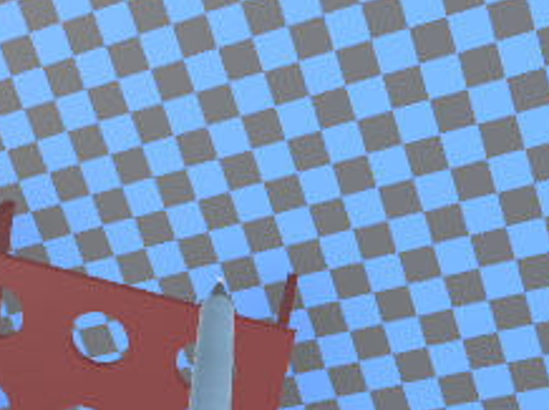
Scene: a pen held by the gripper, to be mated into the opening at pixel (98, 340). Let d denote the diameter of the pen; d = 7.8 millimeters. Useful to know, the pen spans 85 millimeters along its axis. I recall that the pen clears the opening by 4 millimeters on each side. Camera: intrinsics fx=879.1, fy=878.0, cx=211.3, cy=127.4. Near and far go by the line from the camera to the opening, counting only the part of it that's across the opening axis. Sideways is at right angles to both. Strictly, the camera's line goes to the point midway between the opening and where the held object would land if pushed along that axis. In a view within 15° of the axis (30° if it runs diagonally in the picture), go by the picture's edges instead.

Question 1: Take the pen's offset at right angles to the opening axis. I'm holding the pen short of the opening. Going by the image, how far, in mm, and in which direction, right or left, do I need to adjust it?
20.4 mm, left
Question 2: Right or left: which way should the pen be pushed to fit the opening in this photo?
It should be pushed to the left.
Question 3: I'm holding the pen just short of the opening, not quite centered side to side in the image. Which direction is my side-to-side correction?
Leftward.
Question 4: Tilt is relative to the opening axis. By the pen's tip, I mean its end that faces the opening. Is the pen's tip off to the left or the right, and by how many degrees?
The left, 7°
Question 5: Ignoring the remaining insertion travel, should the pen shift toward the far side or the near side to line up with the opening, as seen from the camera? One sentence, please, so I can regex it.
It should shift toward the far side.
